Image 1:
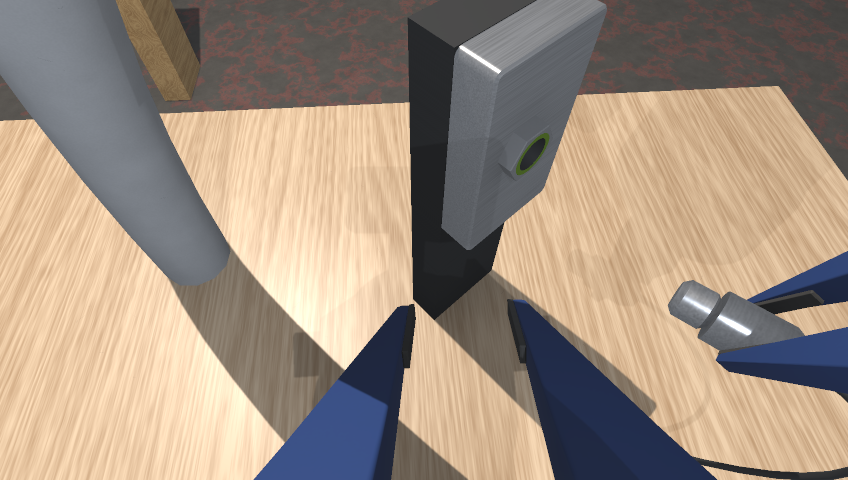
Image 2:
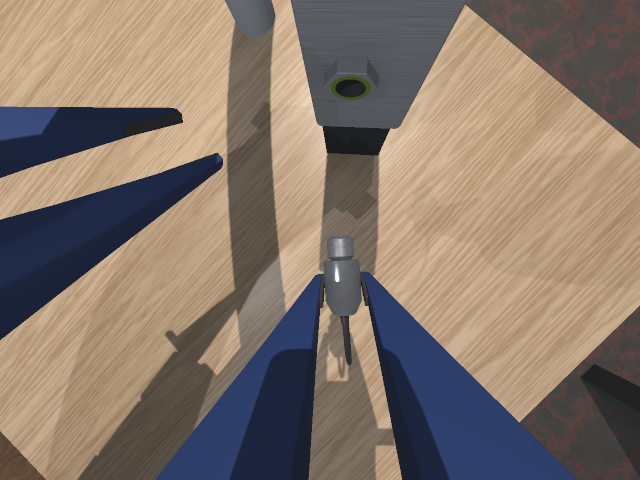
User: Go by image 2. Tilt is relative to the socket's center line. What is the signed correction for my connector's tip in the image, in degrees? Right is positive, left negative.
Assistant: 7.7°
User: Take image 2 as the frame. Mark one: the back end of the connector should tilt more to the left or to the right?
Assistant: left
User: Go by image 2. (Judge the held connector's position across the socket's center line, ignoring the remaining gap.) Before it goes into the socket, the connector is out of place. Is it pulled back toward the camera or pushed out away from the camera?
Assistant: Pushed out
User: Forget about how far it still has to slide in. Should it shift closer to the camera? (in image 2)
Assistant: Yes
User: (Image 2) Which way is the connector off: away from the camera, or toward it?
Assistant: away
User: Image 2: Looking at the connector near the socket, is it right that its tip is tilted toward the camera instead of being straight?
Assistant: No
